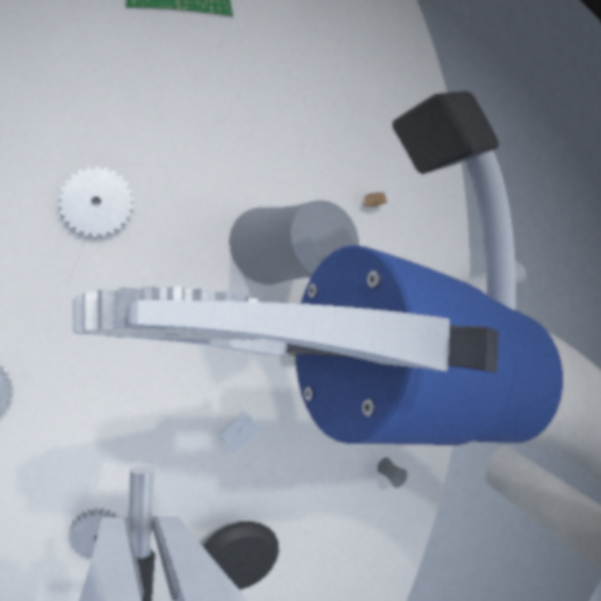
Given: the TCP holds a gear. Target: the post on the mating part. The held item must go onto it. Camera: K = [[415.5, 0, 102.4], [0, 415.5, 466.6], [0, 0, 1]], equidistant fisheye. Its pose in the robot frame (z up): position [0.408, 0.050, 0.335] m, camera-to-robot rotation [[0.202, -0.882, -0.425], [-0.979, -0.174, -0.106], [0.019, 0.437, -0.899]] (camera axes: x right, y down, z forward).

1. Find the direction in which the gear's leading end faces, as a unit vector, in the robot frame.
[-0.97, -0.19, 0.18]
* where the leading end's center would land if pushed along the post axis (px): (163, 471)
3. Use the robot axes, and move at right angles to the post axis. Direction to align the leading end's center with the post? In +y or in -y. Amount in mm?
+y, 6.0 mm
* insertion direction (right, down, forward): [-0.01, 0.96, 0.27]
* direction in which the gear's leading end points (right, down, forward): [-0.01, 0.96, 0.27]
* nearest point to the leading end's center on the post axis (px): (144, 334)
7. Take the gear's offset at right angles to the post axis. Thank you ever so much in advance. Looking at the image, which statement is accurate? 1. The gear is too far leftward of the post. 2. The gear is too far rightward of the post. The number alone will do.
2
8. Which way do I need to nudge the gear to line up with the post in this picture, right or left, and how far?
Left, 6.2 mm
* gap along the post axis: 39.0 mm
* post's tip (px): (141, 470)
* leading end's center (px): (167, 334)
